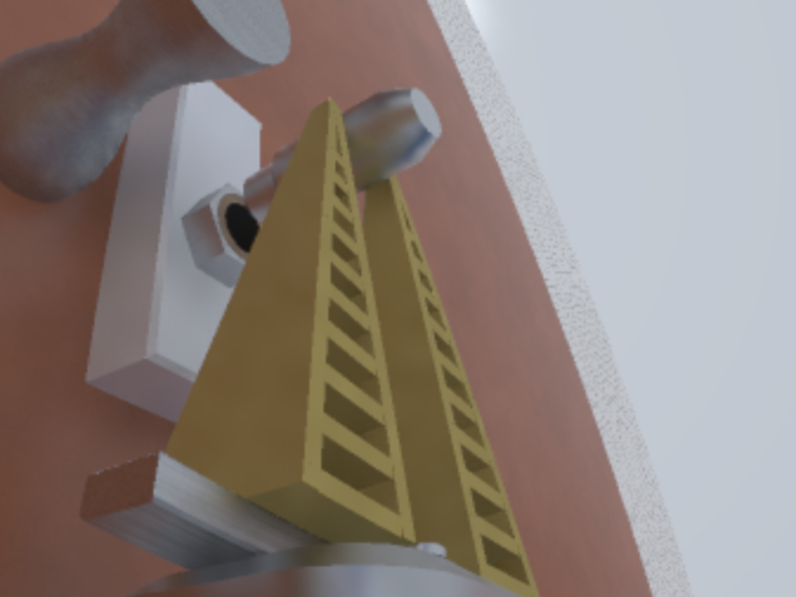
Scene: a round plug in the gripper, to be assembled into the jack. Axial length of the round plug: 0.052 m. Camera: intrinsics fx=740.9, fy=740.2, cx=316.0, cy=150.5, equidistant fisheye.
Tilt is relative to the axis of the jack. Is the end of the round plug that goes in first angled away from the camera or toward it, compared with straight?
away

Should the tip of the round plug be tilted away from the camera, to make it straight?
No

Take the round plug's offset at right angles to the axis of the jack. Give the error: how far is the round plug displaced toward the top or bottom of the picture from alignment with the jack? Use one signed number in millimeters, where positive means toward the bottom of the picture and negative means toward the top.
-4 mm

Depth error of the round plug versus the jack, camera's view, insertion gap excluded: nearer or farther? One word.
nearer
